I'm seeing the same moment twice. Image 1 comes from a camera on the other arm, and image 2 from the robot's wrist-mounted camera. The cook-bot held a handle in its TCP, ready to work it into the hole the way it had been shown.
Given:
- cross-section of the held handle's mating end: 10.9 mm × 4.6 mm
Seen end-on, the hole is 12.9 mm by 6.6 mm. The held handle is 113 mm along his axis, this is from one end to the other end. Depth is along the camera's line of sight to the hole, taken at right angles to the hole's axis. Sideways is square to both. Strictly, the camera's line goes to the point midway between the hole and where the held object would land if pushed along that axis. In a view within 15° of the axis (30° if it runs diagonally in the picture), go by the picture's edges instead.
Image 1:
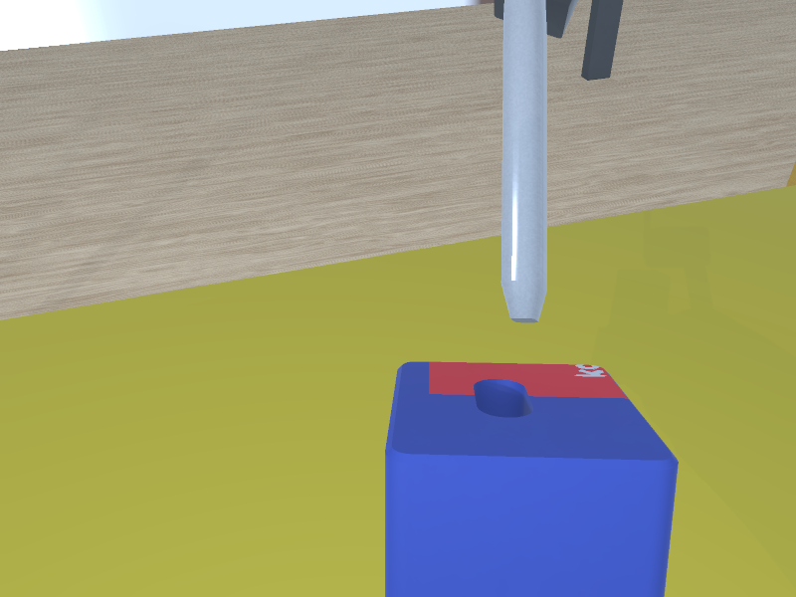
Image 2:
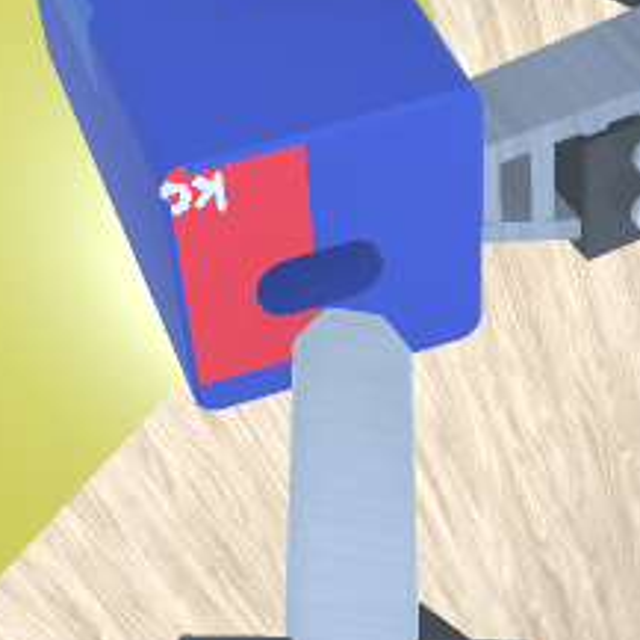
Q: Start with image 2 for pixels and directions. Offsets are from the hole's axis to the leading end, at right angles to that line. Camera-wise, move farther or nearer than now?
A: Farther
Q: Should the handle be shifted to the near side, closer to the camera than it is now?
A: No
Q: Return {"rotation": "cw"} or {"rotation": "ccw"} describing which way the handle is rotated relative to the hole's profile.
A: {"rotation": "cw"}
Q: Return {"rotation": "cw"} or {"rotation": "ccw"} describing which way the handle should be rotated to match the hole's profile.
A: {"rotation": "ccw"}
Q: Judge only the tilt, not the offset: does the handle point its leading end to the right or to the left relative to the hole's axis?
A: Right
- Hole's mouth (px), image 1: (502, 396)
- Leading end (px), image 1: (524, 320)
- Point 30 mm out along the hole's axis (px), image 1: (512, 142)
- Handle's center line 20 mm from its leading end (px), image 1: (525, 156)
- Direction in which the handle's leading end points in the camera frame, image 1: [-0.03, 0.99, -0.11]
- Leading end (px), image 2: (352, 322)
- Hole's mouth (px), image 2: (320, 278)
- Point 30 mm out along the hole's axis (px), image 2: (430, 492)
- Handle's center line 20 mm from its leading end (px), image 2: (352, 482)
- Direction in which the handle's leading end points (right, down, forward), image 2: [0.03, -0.82, 0.58]
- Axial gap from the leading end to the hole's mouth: 9.6 mm
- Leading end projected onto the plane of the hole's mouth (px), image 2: (319, 259)
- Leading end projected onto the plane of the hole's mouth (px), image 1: (521, 397)
